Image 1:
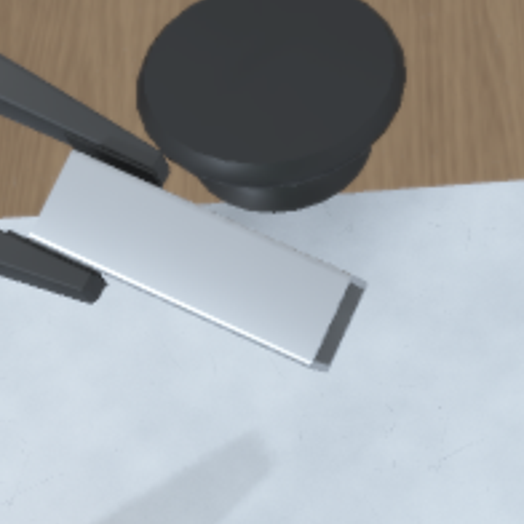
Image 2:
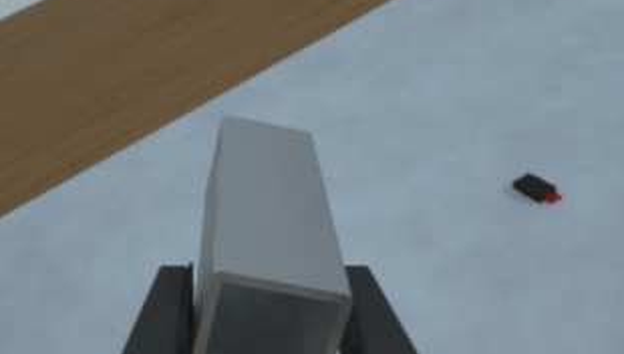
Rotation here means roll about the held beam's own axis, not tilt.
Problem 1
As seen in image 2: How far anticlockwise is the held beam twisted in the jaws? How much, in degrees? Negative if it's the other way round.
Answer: -12.1
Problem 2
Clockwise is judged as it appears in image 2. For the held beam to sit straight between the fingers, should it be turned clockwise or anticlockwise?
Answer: Anticlockwise
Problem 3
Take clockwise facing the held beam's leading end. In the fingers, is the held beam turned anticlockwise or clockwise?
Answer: Anticlockwise
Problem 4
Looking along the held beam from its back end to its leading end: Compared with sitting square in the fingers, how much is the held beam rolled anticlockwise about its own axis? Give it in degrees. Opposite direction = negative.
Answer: -12.1
